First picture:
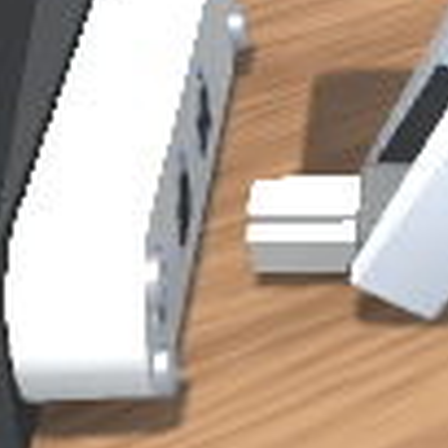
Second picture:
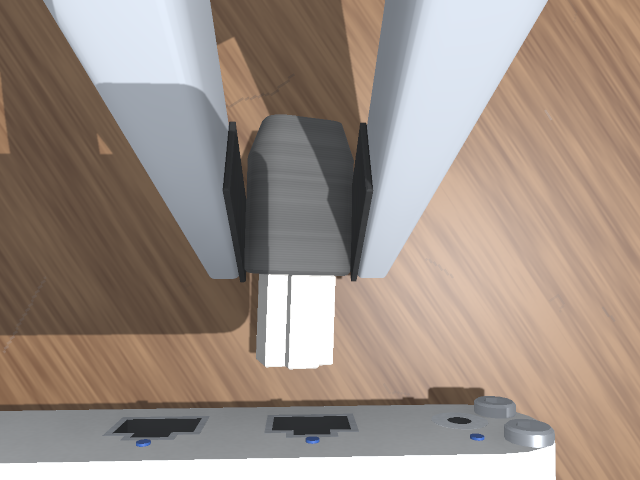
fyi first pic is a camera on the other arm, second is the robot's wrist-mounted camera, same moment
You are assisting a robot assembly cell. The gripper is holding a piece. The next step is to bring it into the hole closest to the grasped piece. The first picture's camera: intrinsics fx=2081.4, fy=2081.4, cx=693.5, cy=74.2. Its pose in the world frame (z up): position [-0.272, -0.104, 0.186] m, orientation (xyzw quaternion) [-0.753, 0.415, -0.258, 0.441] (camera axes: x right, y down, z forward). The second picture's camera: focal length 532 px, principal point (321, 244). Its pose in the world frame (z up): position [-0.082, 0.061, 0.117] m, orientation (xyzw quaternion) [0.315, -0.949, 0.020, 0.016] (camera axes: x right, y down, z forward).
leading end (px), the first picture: (253, 225)
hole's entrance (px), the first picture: (184, 209)
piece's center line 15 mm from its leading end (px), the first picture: (360, 224)
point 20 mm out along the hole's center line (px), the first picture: (331, 204)
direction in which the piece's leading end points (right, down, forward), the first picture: [-1.00, 0.01, -0.06]
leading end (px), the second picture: (293, 362)
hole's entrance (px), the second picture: (311, 423)
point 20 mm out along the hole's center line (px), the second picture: (310, 297)
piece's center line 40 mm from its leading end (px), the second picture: (301, 127)
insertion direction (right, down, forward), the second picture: [0.00, 1.00, -0.03]
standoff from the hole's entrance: 9 mm
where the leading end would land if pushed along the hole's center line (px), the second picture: (293, 414)
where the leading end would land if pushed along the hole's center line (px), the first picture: (190, 227)
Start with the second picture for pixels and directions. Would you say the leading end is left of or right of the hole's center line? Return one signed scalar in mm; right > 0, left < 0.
-3
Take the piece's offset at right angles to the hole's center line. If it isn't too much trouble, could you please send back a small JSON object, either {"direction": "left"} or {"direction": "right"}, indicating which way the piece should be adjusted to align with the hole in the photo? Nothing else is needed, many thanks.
{"direction": "right"}
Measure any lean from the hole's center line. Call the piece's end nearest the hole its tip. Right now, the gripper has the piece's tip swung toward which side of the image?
Left
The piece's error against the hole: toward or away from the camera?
Away
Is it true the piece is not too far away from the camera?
No
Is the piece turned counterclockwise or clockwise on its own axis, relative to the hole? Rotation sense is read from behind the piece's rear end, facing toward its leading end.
counterclockwise
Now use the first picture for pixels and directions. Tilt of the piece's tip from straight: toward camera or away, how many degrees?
Away, 2°
